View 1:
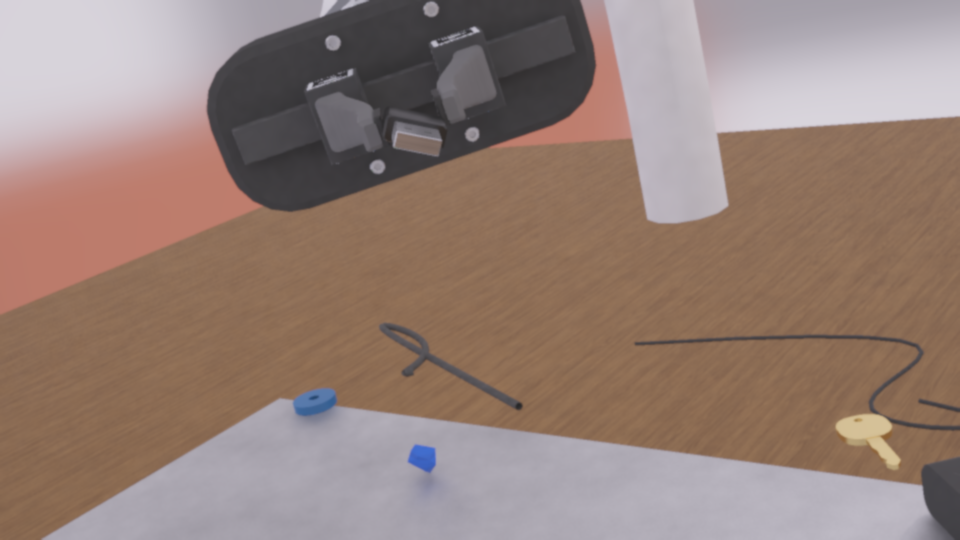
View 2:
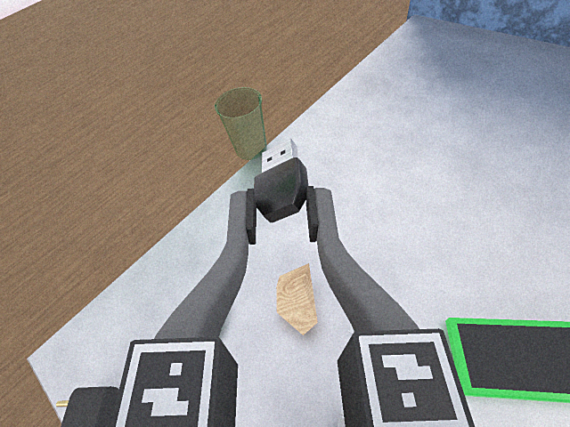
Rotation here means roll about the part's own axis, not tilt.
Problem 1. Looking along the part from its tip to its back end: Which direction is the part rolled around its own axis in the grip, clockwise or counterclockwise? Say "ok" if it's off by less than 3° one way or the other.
Clockwise
